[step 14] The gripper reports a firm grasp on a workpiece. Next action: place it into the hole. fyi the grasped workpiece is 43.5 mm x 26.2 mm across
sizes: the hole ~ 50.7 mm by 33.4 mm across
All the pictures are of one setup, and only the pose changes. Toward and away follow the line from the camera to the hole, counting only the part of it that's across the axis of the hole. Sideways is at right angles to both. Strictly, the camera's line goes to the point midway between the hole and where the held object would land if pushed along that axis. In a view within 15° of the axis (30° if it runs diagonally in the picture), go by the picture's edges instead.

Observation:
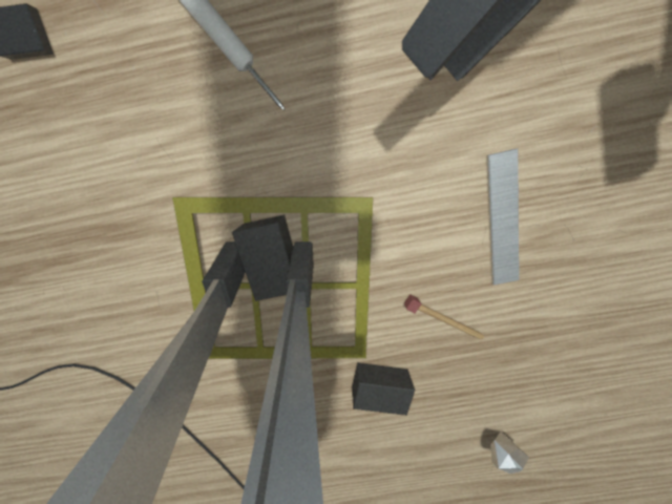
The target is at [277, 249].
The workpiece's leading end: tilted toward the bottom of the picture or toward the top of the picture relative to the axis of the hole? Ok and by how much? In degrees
0.0°

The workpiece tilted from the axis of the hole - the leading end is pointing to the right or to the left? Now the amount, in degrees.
0.0°

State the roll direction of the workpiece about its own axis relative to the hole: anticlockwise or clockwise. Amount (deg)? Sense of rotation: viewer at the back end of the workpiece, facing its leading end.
anticlockwise, 12.0°

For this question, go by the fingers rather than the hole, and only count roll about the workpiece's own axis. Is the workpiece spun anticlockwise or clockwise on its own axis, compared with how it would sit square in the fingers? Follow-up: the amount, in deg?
anticlockwise, 12.0°

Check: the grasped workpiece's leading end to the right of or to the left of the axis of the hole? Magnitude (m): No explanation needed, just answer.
0.0000 m

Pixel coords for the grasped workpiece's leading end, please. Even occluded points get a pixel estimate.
[274, 251]

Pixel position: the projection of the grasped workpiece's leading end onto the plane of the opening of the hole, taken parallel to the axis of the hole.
[277, 246]

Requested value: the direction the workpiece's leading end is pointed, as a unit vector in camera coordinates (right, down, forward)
[-0.01, -0.32, 0.95]

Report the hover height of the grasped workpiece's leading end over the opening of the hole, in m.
0.0106 m

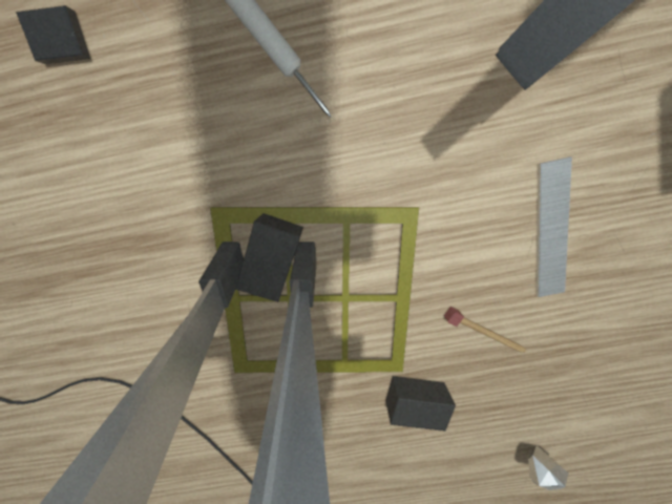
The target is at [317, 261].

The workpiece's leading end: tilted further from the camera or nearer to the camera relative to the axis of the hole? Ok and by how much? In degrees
nearer, 0.4°

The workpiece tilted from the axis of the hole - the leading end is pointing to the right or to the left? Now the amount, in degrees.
left, 1.3°

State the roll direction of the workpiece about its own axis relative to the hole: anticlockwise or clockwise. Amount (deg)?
clockwise, 20.1°

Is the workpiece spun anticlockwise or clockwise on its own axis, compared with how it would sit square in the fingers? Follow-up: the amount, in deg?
clockwise, 20.1°

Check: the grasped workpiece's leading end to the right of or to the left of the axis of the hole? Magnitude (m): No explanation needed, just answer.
left, 0.0284 m

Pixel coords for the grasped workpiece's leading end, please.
[274, 250]

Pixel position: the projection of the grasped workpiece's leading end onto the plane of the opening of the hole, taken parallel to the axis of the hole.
[274, 250]

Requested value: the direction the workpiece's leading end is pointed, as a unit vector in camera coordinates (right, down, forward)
[-0.03, -0.34, 0.94]

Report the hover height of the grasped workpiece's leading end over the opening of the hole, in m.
0.0010 m

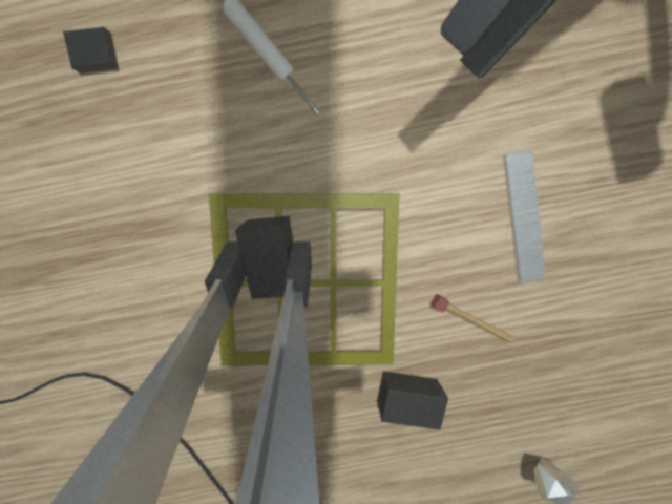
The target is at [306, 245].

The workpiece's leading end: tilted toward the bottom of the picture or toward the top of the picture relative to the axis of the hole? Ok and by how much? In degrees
up, 12.7°

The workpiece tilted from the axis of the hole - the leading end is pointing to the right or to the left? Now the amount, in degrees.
right, 1.0°

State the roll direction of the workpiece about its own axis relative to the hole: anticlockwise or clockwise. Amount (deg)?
anticlockwise, 5.3°

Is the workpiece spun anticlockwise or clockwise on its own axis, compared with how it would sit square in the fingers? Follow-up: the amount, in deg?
anticlockwise, 5.4°

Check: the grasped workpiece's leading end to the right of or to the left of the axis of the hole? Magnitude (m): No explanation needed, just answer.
left, 0.0188 m

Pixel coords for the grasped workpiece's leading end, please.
[274, 250]

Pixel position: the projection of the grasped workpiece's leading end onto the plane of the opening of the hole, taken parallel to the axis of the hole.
[279, 246]

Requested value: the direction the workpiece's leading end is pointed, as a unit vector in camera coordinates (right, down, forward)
[0.01, -0.37, 0.93]

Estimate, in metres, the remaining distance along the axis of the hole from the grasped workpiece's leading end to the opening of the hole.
Can't tell exactly when looking along the axis: roughly 0.0040 to 0.0240 m. A side view would help.

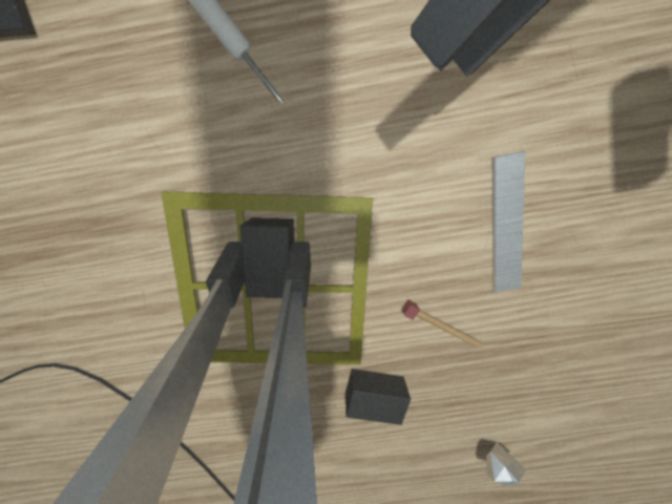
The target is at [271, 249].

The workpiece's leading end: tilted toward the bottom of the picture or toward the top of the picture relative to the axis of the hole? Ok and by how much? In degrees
0.0°

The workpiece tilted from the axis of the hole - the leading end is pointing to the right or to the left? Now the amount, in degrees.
right, 0.2°

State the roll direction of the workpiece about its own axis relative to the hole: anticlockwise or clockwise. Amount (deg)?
0.0°

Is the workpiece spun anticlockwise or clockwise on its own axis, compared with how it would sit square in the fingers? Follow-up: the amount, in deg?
clockwise, 1.7°

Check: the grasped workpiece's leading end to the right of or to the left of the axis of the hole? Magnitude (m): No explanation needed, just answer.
right, 0.0024 m

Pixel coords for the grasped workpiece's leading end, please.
[274, 251]

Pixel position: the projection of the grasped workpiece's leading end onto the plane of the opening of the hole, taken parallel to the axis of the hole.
[275, 249]

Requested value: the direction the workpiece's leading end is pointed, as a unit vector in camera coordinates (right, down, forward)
[-0.01, -0.32, 0.95]

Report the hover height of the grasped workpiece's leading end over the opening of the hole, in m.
0.0021 m

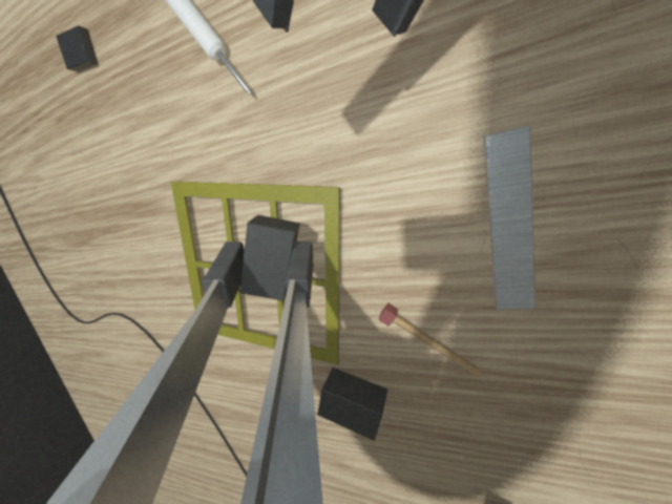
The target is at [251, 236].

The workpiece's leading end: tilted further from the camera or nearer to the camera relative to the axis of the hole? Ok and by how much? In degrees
further, 17.7°

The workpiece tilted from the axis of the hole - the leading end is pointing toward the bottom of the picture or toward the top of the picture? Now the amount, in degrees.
up, 8.8°

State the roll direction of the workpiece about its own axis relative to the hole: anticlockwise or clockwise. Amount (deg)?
clockwise, 11.6°

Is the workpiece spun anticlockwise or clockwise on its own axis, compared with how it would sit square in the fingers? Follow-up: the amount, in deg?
clockwise, 11.6°

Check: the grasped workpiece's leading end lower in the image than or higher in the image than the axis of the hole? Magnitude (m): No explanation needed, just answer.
lower, 0.0154 m

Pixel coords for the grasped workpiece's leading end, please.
[274, 251]

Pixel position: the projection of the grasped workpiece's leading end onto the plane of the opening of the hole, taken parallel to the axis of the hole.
[281, 247]

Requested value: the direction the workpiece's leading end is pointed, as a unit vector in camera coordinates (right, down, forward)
[-0.01, -0.32, 0.95]

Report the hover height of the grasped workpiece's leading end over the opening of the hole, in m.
0.0082 m

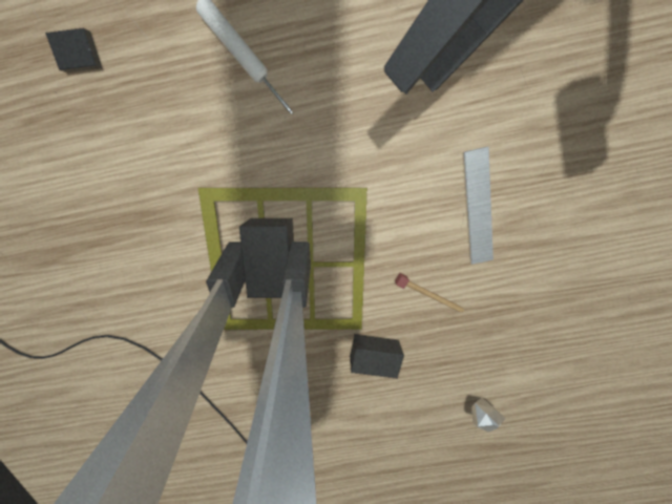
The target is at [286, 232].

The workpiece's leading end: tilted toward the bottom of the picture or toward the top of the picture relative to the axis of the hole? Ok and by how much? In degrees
0.0°

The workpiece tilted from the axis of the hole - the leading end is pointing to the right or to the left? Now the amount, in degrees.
0.0°

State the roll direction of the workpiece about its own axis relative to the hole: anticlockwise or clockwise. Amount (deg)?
0.0°

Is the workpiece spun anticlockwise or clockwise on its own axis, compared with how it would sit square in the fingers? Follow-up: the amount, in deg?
0.0°

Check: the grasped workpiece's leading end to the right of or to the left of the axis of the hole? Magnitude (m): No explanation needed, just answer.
0.0000 m

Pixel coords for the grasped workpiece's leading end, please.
[274, 251]

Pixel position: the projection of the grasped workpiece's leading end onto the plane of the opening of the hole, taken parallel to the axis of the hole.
[286, 232]

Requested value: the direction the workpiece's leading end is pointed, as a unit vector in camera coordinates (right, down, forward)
[-0.01, -0.32, 0.95]

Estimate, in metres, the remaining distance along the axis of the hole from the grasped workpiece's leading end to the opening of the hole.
Can't tell exactly from this far: roughly 0.0340 to 0.0570 m. A closer look would help.

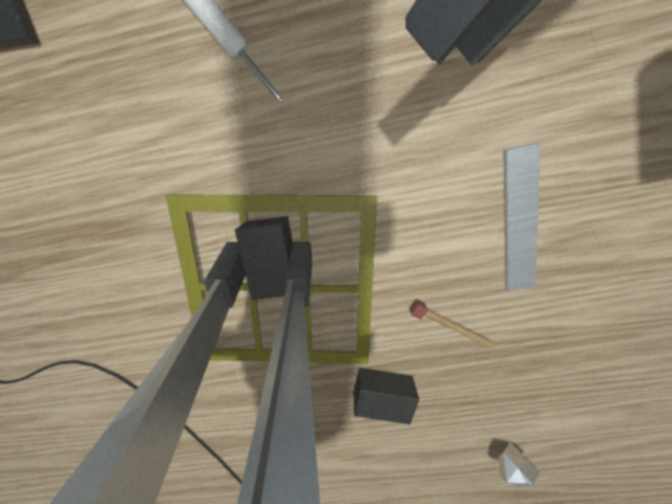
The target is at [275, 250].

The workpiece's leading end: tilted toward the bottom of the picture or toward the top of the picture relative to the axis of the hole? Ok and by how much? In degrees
down, 1.6°

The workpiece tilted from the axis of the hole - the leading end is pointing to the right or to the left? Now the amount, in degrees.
left, 2.3°

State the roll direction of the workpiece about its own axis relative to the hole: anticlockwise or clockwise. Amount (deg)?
anticlockwise, 7.1°

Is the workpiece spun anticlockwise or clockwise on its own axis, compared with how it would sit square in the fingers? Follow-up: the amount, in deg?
anticlockwise, 7.1°

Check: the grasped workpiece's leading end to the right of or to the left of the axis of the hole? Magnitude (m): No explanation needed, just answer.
left, 0.0005 m

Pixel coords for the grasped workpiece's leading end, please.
[274, 251]

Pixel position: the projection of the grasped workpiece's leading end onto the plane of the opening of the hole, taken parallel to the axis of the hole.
[274, 250]

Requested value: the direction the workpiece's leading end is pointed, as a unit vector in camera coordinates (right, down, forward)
[-0.01, -0.32, 0.95]

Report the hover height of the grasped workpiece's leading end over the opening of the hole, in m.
0.0012 m

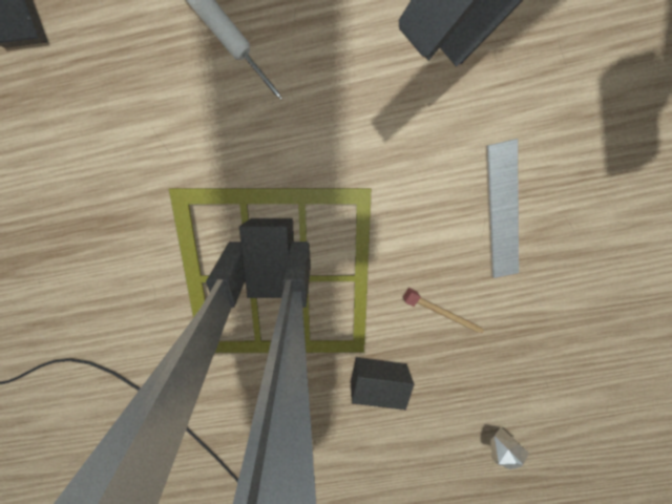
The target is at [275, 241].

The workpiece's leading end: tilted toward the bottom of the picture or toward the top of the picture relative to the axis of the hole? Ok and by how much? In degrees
0.0°

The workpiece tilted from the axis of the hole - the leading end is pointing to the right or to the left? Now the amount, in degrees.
right, 0.2°

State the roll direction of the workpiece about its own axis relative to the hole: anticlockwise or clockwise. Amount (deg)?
0.0°

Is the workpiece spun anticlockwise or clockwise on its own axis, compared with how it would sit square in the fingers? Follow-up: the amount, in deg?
0.0°

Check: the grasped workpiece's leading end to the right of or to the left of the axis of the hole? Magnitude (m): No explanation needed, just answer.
right, 0.0015 m

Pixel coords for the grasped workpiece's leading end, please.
[274, 251]

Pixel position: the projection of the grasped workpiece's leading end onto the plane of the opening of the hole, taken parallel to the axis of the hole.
[277, 246]

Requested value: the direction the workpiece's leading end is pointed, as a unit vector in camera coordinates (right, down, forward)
[0.00, -0.32, 0.95]

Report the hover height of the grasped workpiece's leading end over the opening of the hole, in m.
0.0105 m
